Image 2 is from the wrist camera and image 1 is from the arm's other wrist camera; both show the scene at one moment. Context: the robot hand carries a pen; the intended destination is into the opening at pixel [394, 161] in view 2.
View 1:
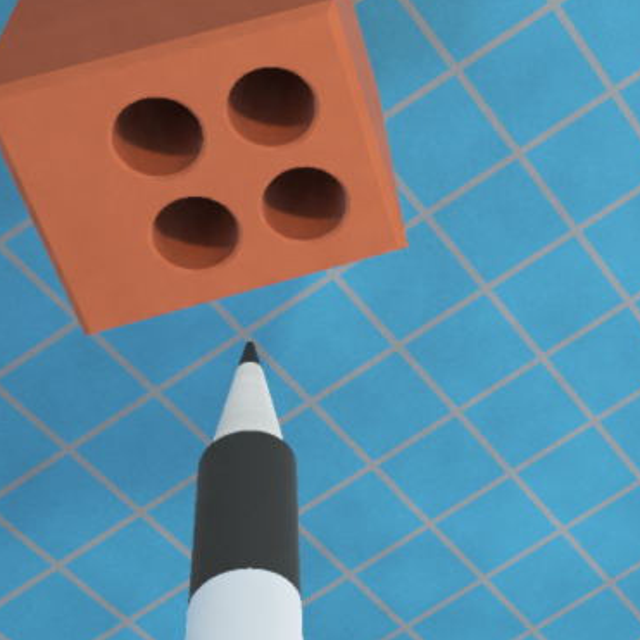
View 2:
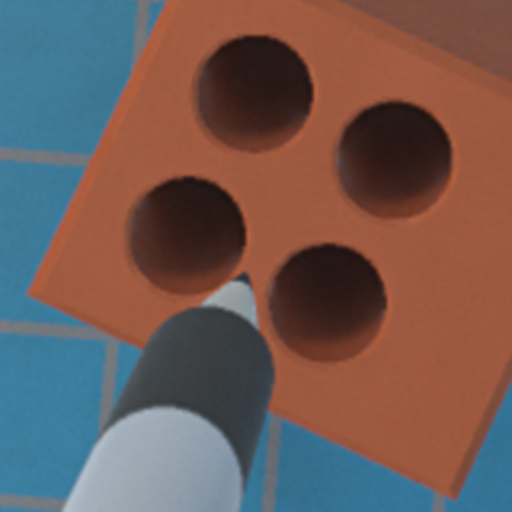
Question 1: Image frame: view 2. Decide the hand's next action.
Shift the pen 12 mm right. Then guide it straight in.
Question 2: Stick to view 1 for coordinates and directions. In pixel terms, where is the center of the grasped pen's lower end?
[249, 344]
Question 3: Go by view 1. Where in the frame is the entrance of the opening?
[195, 235]
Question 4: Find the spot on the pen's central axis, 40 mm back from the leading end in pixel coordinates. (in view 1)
[245, 570]
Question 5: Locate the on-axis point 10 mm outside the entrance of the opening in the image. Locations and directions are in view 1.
[192, 268]
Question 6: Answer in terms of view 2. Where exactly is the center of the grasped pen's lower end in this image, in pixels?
[244, 278]
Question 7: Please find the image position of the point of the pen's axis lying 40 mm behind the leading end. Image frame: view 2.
[175, 456]
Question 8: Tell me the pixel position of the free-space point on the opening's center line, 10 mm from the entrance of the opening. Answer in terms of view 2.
[390, 185]
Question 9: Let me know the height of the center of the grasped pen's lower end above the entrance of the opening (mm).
42 mm
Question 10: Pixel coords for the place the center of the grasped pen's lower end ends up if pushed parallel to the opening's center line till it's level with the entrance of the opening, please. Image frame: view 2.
[289, 160]
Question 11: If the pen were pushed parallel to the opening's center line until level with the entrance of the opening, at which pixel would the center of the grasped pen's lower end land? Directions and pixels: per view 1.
[252, 190]
